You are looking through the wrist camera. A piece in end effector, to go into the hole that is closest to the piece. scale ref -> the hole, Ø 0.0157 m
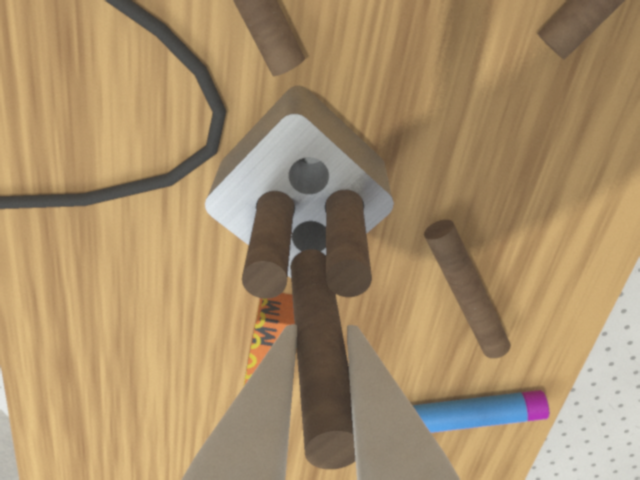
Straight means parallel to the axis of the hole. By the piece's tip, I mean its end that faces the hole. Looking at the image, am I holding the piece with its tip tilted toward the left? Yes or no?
Yes
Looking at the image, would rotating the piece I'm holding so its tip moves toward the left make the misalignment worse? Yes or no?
Yes
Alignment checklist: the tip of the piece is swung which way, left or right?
left
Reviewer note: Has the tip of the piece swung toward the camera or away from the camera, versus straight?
The tip has swung 2° toward the camera.
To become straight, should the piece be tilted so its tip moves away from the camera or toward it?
It should be tilted so its tip moves away from the camera.
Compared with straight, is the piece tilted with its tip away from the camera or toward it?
It's tilted with its tip toward the camera.
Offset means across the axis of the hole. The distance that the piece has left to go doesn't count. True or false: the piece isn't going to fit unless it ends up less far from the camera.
False
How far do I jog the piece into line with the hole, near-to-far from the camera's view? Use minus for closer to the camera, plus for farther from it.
+3.6 mm
